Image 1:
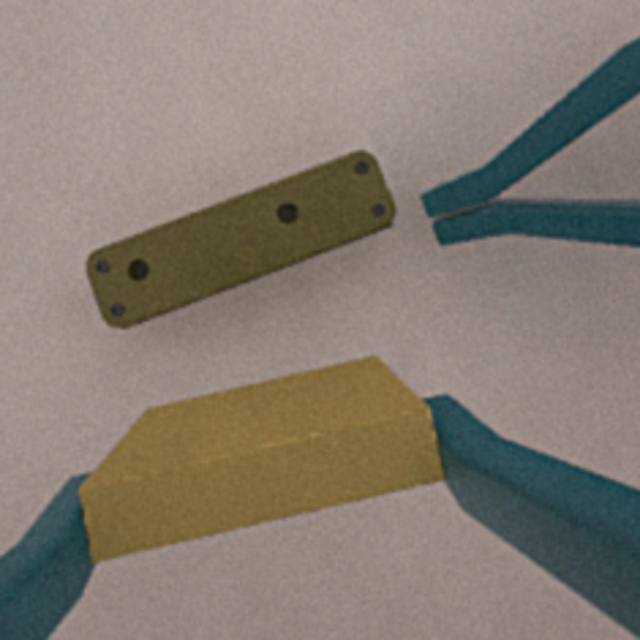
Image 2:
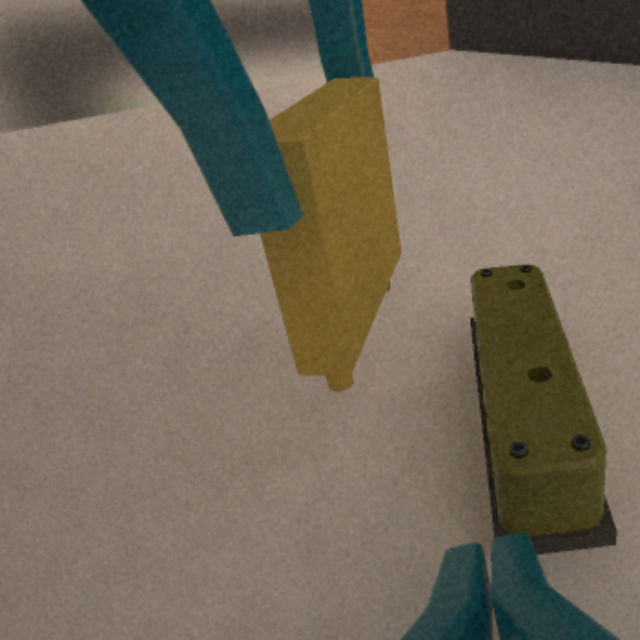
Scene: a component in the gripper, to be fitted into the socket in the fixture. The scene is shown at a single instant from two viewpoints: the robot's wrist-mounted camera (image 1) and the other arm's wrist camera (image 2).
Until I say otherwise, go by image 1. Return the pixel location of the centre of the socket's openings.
(213, 241)
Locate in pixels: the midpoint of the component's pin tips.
(267, 396)
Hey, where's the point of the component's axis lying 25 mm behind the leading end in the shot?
(265, 422)
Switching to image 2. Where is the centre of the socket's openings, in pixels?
(526, 324)
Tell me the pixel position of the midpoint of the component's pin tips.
(363, 332)
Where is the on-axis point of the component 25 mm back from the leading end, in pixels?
(348, 251)
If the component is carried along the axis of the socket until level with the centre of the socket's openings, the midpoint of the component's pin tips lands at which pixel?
(365, 340)
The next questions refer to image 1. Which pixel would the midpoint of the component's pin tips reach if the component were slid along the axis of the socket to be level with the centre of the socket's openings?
(267, 393)
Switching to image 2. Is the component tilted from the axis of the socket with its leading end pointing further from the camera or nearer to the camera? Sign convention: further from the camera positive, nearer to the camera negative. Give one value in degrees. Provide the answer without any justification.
0
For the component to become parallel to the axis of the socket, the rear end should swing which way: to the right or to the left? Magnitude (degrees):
left, 2 degrees
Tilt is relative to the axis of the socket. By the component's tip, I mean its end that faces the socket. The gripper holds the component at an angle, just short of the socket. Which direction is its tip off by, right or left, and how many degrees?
Left, 2 degrees
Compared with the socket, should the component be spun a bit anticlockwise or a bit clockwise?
anticlockwise
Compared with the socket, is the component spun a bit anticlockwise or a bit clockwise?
clockwise
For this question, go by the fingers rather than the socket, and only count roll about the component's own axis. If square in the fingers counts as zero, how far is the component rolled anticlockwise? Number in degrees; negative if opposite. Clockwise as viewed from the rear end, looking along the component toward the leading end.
+1
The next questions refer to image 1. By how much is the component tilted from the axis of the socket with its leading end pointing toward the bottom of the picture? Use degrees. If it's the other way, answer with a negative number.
+2
